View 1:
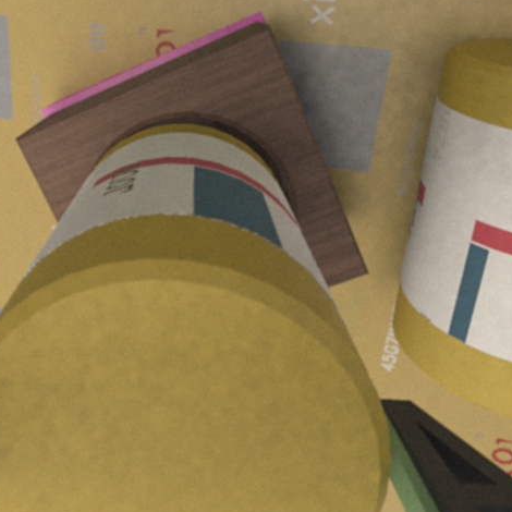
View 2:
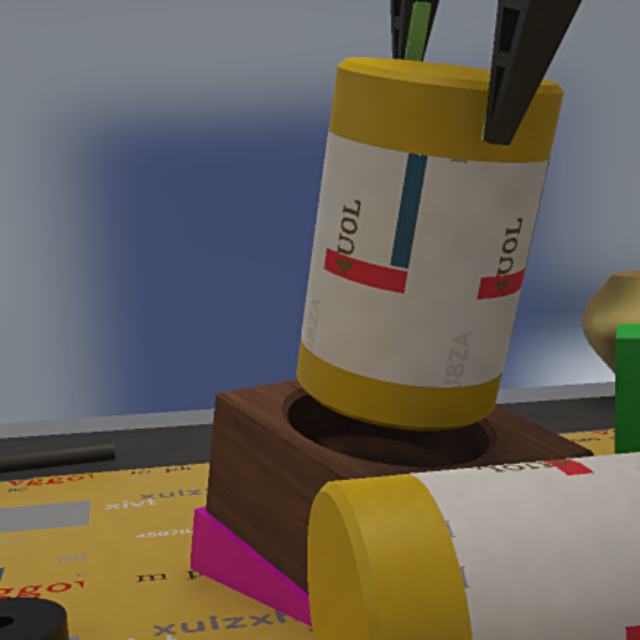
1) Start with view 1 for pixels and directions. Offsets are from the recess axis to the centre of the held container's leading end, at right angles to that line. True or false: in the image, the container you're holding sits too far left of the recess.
True
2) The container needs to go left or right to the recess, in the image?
Right
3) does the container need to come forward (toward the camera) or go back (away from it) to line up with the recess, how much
back, 1 mm
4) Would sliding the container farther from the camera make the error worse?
No
